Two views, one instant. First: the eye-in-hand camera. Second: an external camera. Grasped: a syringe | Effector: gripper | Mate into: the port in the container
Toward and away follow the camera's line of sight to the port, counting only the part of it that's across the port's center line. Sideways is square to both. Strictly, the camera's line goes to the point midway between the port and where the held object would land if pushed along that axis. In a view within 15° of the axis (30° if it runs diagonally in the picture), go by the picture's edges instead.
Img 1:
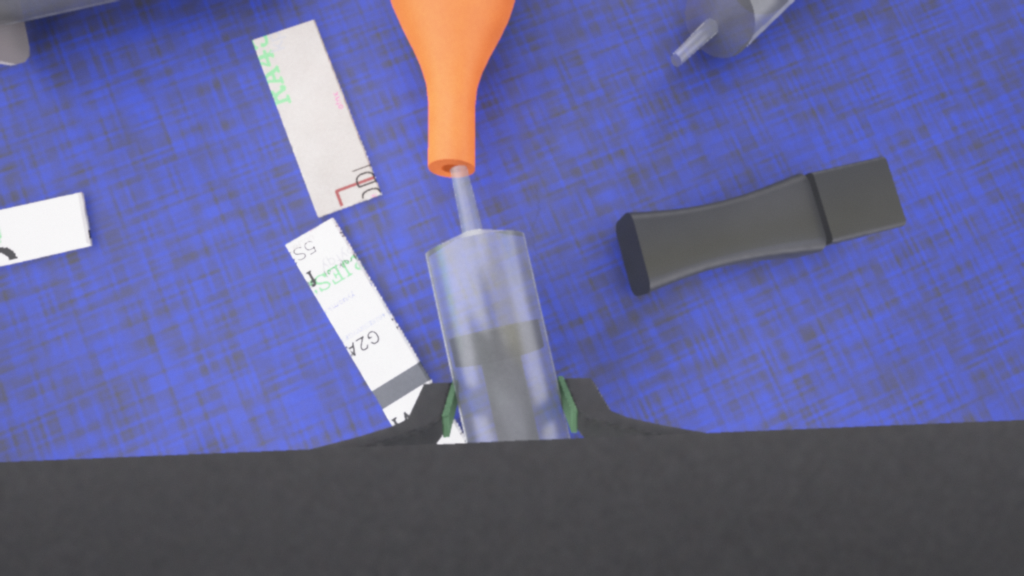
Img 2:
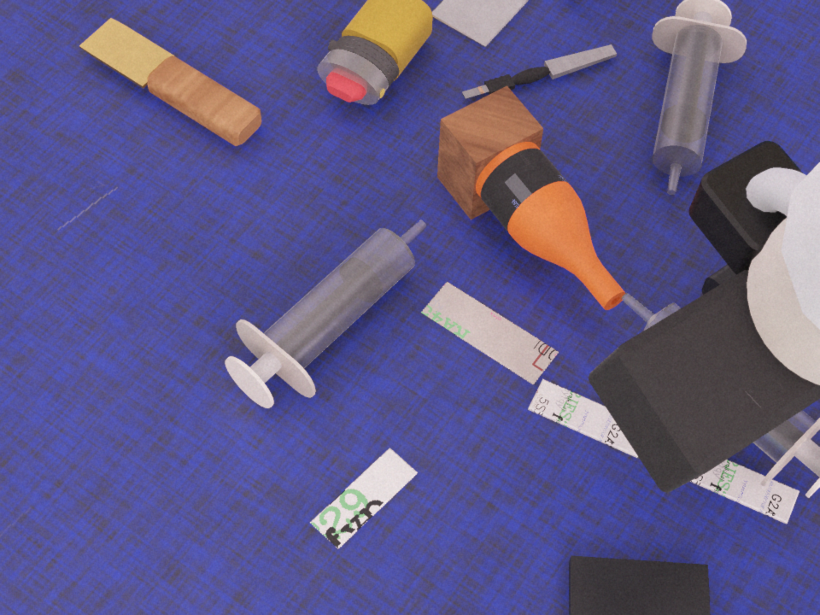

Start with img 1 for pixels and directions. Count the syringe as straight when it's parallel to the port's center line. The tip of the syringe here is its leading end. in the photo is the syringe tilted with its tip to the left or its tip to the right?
left

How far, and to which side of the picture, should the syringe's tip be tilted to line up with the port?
12° to the right

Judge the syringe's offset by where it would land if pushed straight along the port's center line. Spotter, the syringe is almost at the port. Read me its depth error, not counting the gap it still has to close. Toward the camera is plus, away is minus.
+5.6 mm

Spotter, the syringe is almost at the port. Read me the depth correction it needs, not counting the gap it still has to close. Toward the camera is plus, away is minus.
-5.6 mm

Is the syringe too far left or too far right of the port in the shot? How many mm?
Right, 1.5 mm

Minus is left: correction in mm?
-1.5 mm
